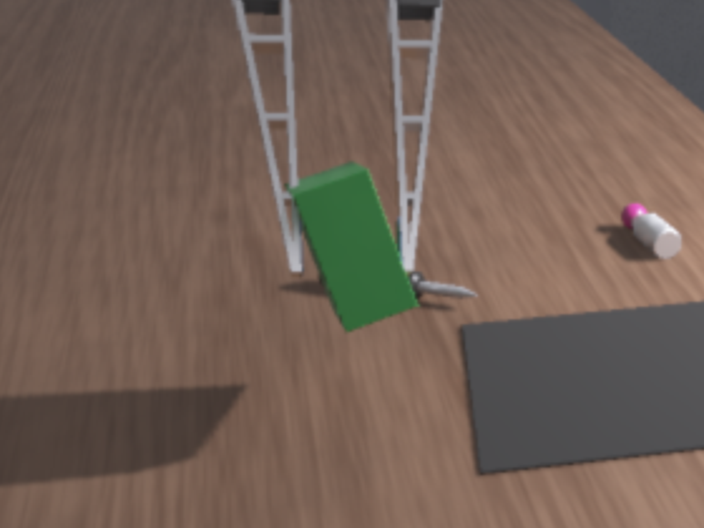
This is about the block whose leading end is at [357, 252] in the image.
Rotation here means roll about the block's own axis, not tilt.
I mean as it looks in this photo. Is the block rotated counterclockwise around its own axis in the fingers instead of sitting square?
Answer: Yes
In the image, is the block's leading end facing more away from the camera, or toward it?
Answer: Toward
